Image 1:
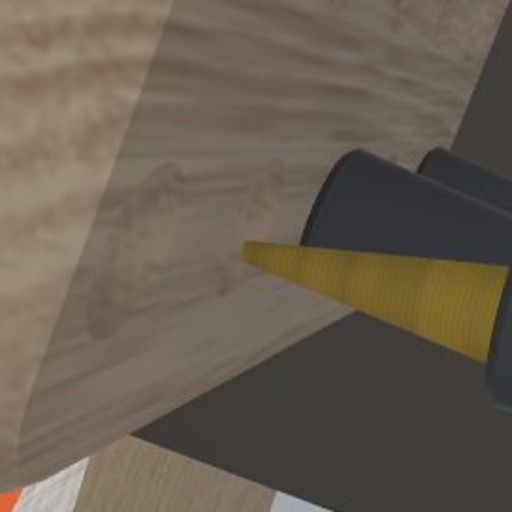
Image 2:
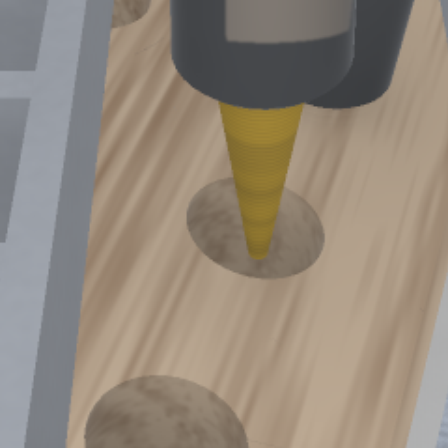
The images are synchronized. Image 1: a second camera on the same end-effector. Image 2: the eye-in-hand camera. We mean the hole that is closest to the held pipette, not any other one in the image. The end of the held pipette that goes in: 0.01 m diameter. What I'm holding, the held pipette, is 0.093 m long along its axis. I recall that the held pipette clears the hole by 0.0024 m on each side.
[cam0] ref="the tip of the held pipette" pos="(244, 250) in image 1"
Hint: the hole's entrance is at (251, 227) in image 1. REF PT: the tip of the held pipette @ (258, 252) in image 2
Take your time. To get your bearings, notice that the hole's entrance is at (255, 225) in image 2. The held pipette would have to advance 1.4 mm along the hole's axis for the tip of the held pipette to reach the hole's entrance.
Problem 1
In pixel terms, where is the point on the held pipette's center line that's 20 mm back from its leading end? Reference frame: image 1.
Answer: (456, 304)

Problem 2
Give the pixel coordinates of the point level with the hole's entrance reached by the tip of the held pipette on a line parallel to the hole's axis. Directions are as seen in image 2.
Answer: (255, 262)

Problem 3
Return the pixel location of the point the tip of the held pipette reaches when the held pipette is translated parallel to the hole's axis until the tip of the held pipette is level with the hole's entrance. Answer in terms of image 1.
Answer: (230, 244)

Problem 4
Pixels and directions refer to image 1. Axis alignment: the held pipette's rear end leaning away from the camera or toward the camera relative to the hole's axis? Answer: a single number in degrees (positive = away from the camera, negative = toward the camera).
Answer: -5.2

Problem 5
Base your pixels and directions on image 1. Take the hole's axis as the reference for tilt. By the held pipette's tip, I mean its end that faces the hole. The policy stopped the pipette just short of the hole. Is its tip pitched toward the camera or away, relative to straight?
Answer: Its tip is pitched away from the camera.

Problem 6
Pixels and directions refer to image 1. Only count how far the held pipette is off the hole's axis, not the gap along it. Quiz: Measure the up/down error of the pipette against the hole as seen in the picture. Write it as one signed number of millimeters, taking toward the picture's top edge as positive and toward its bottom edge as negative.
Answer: -2.3 mm

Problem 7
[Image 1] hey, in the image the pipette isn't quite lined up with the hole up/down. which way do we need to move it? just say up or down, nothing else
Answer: up

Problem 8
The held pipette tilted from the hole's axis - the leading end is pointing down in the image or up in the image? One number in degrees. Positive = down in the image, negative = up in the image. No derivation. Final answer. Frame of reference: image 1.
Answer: +8.7

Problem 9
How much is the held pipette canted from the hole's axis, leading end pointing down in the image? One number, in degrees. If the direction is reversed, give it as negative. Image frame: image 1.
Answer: +8.7

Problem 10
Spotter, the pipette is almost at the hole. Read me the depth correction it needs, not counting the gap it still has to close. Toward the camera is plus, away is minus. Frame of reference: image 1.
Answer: -4.7 mm

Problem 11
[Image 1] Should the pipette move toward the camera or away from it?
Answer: away
